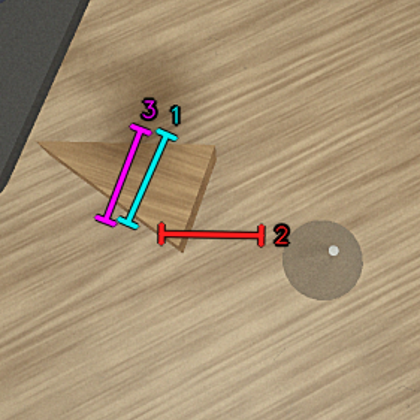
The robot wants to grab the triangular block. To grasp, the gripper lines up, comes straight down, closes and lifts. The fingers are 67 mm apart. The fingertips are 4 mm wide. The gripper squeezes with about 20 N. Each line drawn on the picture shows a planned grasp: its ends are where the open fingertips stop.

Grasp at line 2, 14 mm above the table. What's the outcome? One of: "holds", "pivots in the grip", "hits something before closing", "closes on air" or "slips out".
hits something before closing
